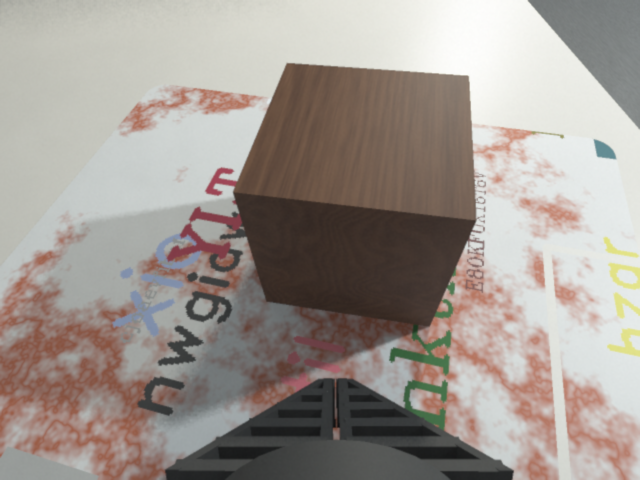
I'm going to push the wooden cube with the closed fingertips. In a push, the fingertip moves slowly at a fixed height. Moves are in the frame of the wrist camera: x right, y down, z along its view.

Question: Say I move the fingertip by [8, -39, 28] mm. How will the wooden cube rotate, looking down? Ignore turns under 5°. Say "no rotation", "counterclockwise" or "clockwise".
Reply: no rotation
